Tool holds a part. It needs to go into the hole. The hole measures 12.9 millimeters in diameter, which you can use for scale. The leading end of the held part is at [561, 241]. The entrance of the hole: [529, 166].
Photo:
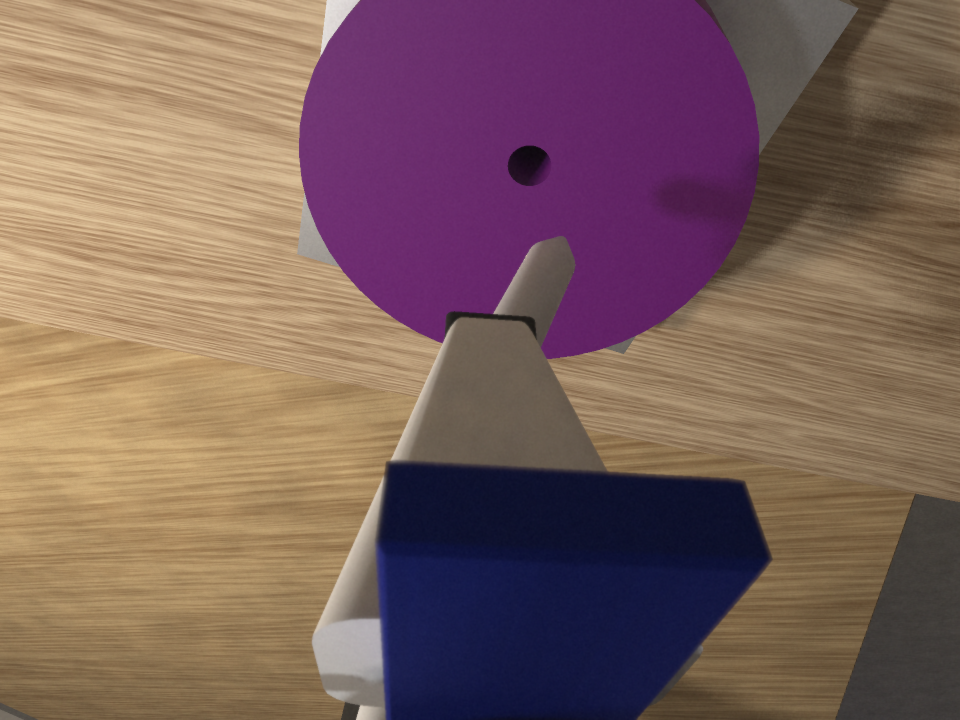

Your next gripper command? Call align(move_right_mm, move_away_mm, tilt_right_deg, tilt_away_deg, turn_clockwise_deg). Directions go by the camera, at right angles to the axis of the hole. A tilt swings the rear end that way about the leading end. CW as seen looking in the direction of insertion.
align(-9.9, -1.0, 13, 4, 0)
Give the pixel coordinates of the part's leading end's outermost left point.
[555, 240]
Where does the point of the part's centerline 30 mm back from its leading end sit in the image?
[528, 306]
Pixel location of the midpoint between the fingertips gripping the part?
[482, 377]
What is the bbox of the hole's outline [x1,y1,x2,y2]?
[507, 145, 551, 186]
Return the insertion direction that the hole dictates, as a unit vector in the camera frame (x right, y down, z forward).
[0.10, -0.70, 0.71]
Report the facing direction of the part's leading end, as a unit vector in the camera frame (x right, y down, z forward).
[0.33, -0.61, 0.72]
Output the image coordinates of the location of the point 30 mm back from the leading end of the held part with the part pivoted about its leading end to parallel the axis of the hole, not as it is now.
[560, 318]
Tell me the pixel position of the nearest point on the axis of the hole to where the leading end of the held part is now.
[522, 236]
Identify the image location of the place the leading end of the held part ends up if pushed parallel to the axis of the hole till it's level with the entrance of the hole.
[562, 170]
